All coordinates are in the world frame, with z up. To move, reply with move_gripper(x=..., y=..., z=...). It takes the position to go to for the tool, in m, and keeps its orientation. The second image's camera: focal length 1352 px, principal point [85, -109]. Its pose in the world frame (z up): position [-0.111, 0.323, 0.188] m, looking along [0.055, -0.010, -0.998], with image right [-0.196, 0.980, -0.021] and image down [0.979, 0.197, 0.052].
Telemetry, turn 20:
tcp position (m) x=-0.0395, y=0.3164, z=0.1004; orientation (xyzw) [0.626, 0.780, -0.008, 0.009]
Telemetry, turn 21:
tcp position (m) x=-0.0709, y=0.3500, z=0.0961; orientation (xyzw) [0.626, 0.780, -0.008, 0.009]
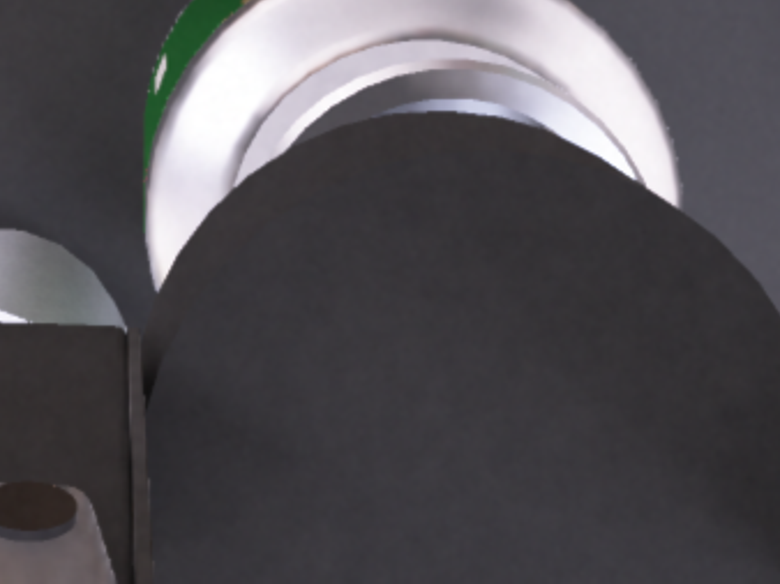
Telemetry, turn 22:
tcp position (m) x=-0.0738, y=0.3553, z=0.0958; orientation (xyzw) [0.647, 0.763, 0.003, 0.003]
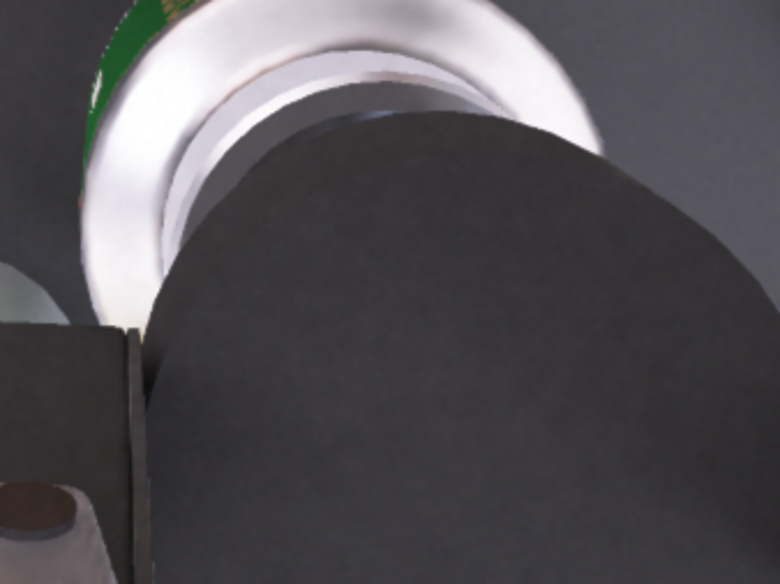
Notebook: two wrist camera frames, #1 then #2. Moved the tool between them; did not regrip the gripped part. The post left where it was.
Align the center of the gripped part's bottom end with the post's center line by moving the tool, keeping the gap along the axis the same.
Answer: move_gripper(x=-0.0744, y=0.3562, z=0.0958)
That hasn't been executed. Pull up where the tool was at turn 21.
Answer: x=-0.0709, y=0.3500, z=0.0961
